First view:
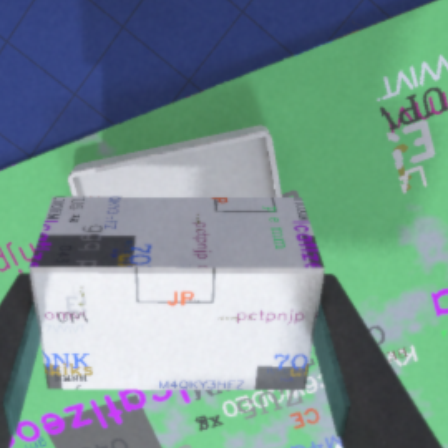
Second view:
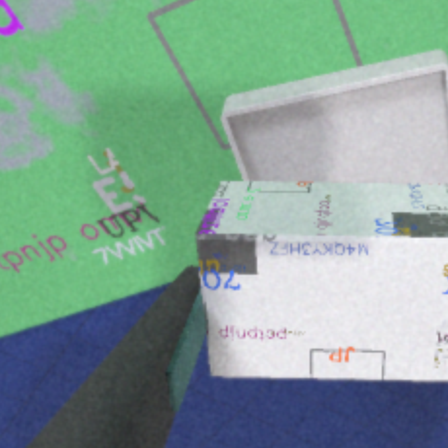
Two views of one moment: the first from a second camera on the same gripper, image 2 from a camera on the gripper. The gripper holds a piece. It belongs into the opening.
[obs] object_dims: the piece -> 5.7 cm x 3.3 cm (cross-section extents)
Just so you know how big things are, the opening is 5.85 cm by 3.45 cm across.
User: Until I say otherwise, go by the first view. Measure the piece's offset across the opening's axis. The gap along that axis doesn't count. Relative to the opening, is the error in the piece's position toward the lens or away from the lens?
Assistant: Toward the lens
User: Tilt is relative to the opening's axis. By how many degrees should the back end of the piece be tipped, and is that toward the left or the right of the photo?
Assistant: 2.9°, toward the left.
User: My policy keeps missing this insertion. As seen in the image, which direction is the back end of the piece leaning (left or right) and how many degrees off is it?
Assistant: Right, 2.9 degrees
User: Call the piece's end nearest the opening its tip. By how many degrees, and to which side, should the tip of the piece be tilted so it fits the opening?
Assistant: 2.9° to the right
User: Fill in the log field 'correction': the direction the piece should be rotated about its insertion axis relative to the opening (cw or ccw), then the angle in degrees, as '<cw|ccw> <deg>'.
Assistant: ccw 13.0
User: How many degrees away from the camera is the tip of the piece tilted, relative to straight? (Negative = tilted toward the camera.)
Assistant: -11.8°
